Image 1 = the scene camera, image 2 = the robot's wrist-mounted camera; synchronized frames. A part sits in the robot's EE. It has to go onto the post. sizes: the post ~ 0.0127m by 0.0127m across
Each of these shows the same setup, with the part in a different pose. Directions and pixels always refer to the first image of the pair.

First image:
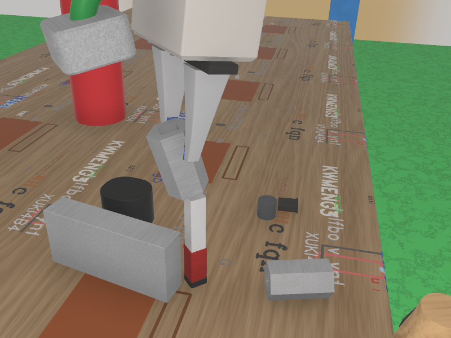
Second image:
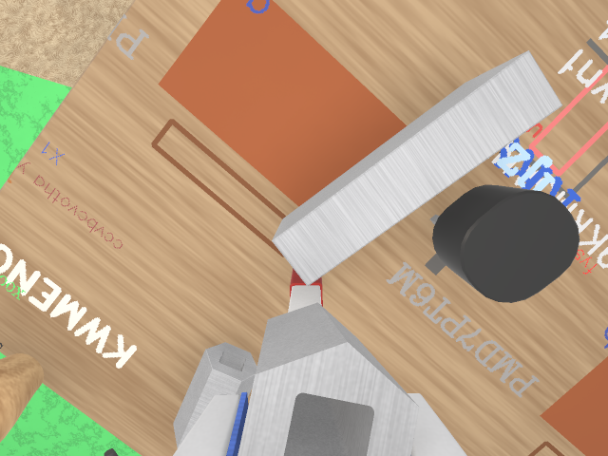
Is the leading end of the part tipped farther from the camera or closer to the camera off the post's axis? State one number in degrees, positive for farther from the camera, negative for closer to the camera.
+2

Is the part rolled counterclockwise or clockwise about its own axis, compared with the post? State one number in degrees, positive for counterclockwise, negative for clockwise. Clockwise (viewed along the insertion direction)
-14

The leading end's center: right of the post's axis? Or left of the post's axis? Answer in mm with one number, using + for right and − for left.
-4

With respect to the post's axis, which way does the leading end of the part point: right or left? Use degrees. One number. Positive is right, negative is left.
+16

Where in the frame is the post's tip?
[194, 195]

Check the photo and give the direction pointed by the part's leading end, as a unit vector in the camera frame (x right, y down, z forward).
[0.24, 0.83, 0.51]

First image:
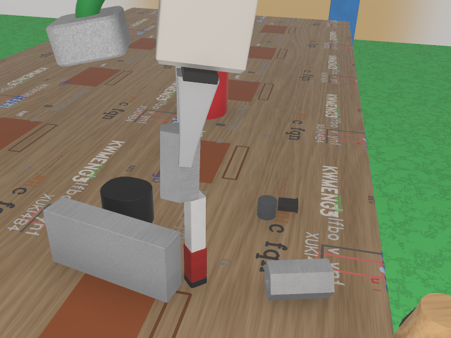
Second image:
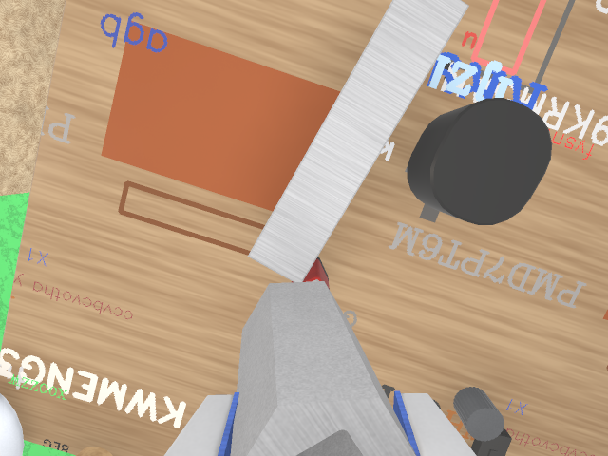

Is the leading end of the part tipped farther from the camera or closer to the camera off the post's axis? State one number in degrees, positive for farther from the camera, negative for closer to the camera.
-8

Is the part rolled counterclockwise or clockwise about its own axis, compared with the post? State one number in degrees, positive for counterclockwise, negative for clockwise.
+5

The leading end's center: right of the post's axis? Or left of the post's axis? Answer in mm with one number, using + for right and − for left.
-11

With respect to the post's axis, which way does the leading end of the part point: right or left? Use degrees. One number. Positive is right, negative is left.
-2

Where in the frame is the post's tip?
[194, 195]

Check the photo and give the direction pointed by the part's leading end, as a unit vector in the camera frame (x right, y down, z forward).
[-0.05, 0.94, 0.34]

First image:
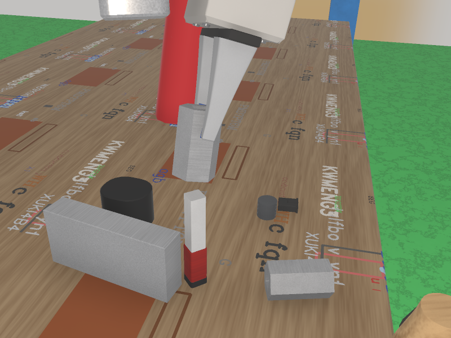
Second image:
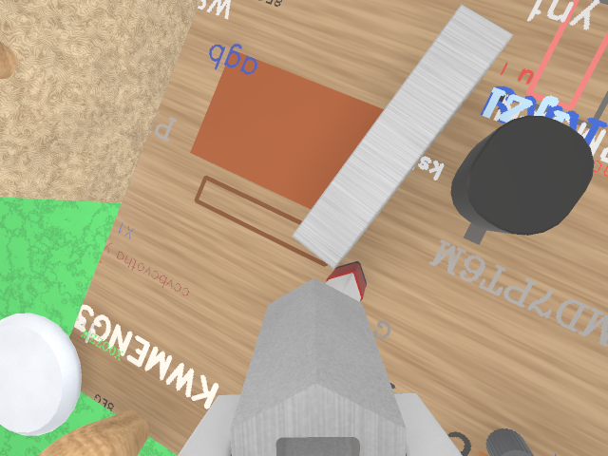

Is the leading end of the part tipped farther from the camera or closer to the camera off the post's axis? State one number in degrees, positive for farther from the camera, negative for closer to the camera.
-12

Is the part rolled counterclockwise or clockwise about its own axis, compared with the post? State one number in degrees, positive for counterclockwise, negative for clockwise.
-17

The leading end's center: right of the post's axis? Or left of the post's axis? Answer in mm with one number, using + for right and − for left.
-1

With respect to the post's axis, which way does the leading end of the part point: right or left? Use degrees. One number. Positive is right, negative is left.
-7

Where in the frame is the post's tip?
[194, 195]

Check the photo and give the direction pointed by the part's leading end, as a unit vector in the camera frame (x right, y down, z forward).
[-0.13, 0.95, 0.27]

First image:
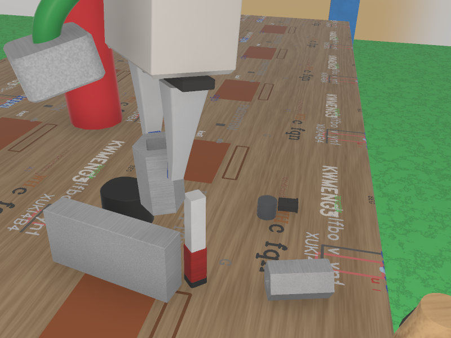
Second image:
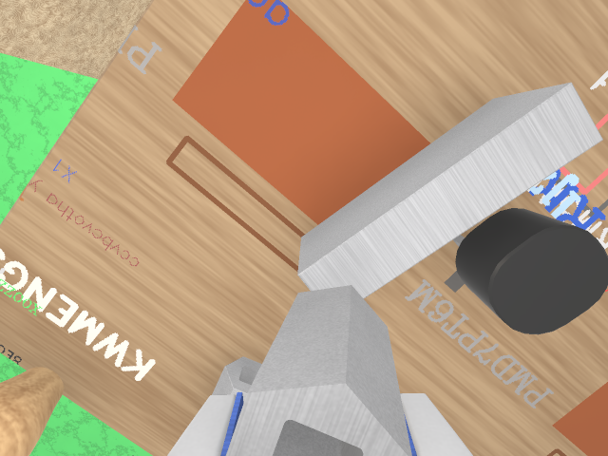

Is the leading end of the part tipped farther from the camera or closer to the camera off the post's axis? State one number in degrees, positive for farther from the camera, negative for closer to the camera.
+9

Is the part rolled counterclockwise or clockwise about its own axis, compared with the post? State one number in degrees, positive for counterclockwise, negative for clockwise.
-20

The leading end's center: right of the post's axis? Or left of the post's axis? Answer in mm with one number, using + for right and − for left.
-23

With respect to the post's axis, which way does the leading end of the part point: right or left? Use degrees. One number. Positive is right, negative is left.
+2

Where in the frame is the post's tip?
[194, 195]

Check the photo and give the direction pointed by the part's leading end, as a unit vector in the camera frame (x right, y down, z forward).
[0.00, 0.79, 0.61]
